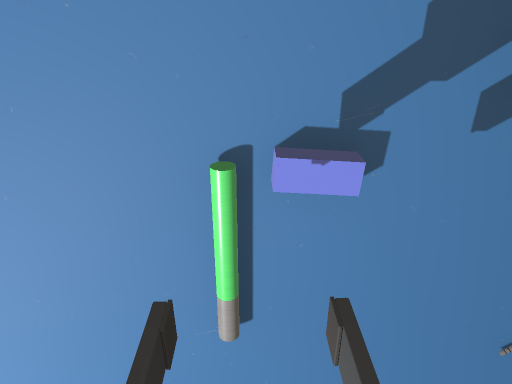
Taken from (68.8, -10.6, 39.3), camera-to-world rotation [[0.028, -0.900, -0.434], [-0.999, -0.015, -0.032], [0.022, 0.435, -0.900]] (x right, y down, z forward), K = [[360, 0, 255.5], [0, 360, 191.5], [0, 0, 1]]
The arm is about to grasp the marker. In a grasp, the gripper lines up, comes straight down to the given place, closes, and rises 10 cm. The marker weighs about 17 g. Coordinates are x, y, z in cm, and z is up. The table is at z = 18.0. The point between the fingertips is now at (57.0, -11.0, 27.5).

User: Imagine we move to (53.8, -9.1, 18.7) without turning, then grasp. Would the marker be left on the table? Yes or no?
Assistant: No

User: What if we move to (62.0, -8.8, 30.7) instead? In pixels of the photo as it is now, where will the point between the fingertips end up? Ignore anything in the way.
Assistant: (183, 271)

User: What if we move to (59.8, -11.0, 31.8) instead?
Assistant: (255, 355)
